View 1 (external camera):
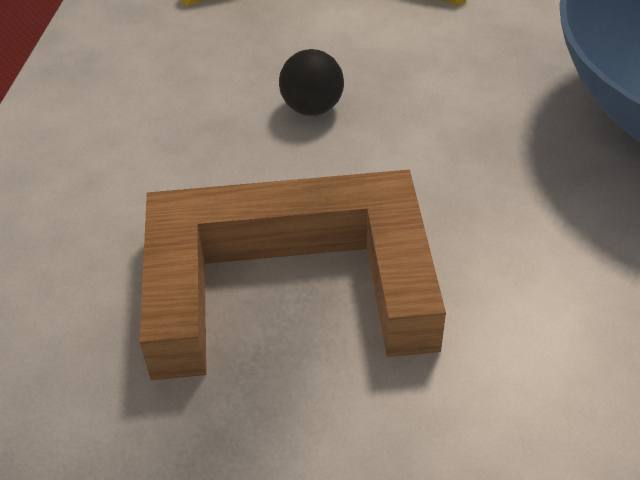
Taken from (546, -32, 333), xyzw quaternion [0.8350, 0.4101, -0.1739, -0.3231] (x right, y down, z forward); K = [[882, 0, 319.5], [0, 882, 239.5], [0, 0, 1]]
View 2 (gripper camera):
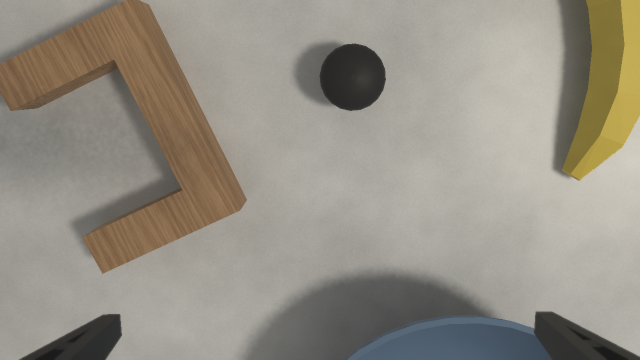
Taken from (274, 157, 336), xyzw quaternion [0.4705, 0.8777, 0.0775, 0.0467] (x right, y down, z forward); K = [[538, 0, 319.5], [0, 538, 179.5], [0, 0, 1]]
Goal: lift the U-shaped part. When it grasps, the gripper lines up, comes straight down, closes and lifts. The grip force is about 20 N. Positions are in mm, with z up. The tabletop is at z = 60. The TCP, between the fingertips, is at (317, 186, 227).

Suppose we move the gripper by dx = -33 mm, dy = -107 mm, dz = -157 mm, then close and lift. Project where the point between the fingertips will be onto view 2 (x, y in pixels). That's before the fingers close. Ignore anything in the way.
(178, 7)

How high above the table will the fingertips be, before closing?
9 mm

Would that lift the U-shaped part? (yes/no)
no

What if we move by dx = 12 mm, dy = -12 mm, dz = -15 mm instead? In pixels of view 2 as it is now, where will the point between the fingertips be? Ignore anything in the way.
(259, 308)

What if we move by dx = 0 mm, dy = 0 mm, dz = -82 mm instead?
(326, 224)

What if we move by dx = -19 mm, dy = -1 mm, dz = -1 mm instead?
(372, 249)

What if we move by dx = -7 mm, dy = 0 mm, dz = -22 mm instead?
(342, 262)
